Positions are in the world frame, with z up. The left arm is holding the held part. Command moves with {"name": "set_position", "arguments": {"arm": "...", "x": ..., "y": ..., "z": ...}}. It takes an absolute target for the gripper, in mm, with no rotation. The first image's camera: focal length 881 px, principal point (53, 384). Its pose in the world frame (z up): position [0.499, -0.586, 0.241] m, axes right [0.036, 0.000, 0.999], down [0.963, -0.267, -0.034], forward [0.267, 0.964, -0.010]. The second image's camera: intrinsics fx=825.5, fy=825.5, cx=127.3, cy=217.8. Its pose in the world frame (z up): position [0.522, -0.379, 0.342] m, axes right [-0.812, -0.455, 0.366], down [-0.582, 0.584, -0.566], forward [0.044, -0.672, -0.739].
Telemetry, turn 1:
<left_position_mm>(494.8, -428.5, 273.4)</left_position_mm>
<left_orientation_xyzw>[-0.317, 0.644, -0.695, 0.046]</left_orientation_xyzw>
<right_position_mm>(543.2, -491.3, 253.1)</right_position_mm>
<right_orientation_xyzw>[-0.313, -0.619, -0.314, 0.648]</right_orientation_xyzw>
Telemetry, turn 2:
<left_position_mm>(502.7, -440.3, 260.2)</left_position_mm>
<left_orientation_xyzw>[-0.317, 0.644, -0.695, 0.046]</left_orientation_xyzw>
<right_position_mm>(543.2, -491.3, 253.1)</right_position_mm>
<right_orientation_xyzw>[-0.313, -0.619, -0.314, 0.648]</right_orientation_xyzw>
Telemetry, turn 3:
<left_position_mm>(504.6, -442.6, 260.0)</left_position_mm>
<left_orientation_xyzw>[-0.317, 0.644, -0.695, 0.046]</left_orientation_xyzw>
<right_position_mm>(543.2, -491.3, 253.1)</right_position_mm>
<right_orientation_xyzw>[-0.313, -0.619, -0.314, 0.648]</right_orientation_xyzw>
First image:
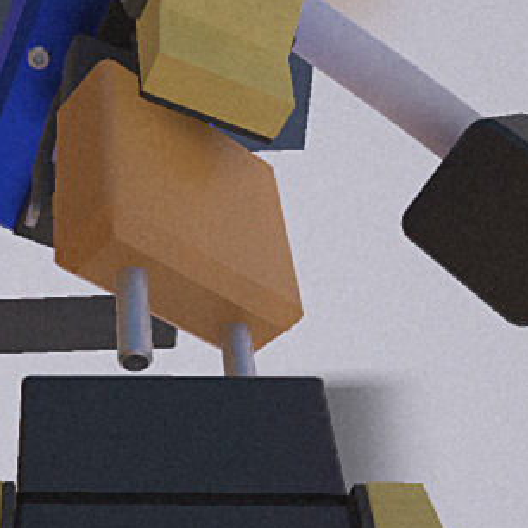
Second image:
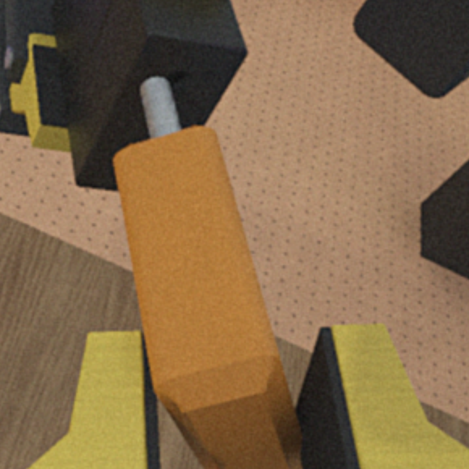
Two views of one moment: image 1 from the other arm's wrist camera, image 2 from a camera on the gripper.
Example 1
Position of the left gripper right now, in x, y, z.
(504.6, -442.6, 260.0)

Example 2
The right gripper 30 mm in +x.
{"name": "set_position", "arguments": {"arm": "right", "x": 573.2, "y": -491.3, "z": 253.1}}

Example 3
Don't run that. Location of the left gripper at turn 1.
(494.8, -428.5, 273.4)

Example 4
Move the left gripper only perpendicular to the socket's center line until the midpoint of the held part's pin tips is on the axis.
{"name": "set_position", "arguments": {"arm": "left", "x": 504.5, "y": -442.5, "z": 256.3}}
